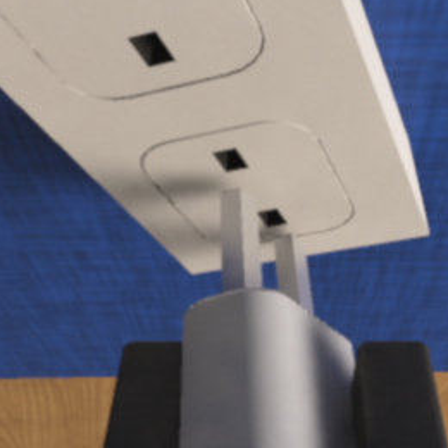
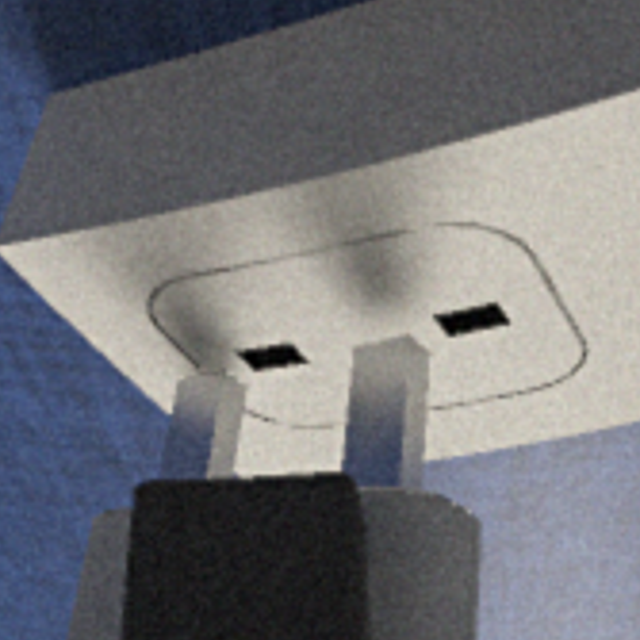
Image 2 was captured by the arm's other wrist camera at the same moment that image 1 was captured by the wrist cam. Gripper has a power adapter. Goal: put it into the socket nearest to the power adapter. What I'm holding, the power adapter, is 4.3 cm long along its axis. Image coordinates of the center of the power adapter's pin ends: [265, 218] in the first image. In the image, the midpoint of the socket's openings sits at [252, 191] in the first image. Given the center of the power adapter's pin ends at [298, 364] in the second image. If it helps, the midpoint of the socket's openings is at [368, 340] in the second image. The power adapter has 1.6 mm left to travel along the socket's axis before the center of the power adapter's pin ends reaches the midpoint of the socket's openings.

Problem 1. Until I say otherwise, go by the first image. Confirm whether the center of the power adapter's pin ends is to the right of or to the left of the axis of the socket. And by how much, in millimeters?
Right, 2.4 mm

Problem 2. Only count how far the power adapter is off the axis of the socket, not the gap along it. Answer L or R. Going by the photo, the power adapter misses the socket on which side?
R

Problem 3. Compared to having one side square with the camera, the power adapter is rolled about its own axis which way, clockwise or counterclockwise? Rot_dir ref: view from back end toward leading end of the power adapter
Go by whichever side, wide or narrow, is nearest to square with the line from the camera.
Counterclockwise

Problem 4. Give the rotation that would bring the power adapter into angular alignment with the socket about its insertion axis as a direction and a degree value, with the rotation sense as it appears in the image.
clockwise 7 deg

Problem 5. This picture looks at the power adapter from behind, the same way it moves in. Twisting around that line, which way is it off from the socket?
Counterclockwise.

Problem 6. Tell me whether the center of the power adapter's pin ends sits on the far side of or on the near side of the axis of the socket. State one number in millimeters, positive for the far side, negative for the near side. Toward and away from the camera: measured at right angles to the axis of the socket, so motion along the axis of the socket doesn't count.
+7.2

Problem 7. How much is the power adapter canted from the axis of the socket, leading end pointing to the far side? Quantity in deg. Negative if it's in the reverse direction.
-1

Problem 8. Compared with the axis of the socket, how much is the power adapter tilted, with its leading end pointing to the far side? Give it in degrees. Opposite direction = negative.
-1

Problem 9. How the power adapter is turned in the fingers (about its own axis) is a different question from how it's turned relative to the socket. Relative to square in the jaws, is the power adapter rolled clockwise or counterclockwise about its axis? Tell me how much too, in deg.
Counterclockwise, 25°
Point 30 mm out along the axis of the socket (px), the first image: [248, 396]
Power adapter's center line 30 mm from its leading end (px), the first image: [281, 423]
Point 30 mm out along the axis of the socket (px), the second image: [343, 618]
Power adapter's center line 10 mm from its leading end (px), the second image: [286, 452]
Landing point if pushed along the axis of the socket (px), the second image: [300, 351]
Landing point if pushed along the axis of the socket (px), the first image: [265, 210]

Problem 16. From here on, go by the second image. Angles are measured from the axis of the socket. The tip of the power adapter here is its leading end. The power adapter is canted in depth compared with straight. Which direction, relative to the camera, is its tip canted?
Toward the camera

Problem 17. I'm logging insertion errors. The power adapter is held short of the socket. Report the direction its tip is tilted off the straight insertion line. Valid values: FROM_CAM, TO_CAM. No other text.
TO_CAM

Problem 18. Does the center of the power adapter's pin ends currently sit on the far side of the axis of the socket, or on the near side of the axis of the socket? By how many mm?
Far side, 3.4 mm

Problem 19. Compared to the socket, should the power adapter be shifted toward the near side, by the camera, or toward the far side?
Toward the near side, 3.4 mm.
